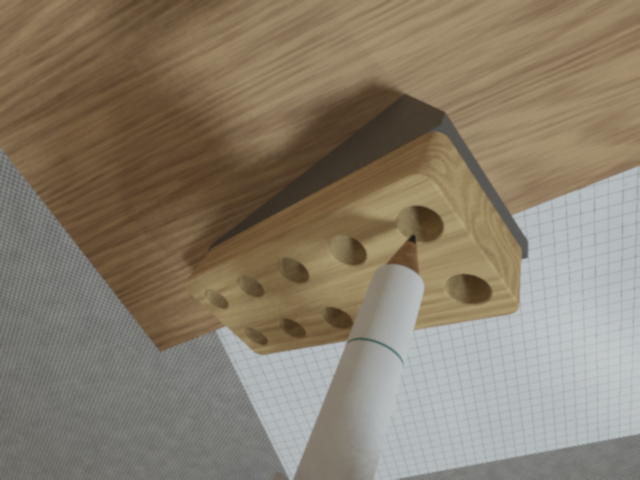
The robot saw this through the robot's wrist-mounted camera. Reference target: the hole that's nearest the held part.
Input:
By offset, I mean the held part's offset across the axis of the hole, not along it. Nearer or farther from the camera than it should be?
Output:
nearer
